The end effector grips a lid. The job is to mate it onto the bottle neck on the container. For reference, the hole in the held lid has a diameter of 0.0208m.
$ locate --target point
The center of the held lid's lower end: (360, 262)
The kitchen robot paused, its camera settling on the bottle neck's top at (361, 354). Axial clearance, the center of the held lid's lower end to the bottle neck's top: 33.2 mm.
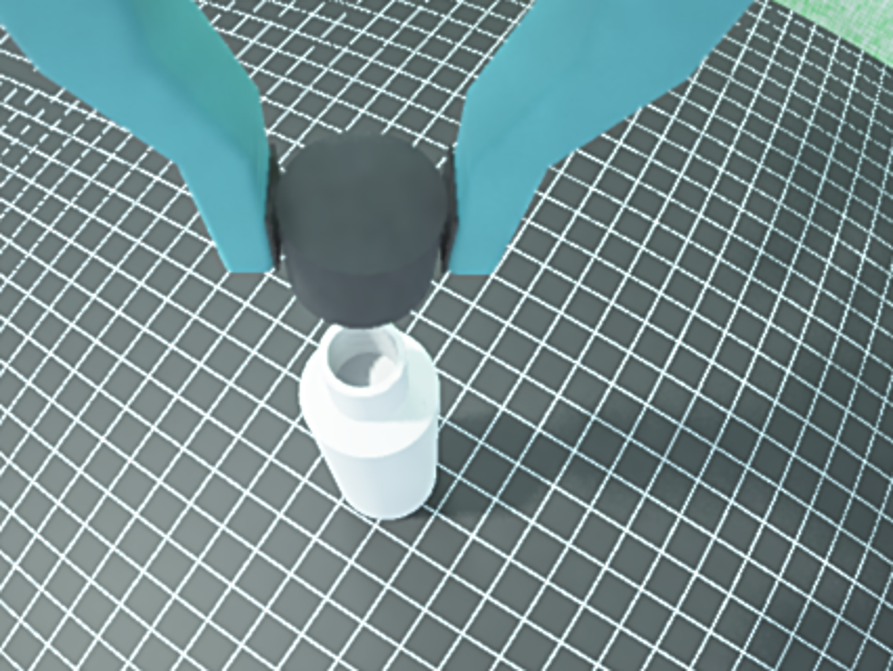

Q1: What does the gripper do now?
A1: Tilt the lid's upper end 5° to the left and 4° further from the camera, pivoting on its bottom. Shift the lid 3 mm to the left and 2 mm nearer to the camera. Then push it straight on.

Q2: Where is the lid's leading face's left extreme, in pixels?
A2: (286, 273)

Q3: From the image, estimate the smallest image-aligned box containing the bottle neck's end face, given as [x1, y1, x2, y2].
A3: [317, 314, 406, 396]

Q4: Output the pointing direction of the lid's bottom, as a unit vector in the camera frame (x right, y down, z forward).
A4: [0.01, 0.26, 0.97]

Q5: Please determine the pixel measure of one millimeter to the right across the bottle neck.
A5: 4.7

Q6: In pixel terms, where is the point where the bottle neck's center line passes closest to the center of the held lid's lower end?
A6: (345, 277)

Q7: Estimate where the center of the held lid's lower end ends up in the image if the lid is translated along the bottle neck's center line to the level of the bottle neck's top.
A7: (373, 341)
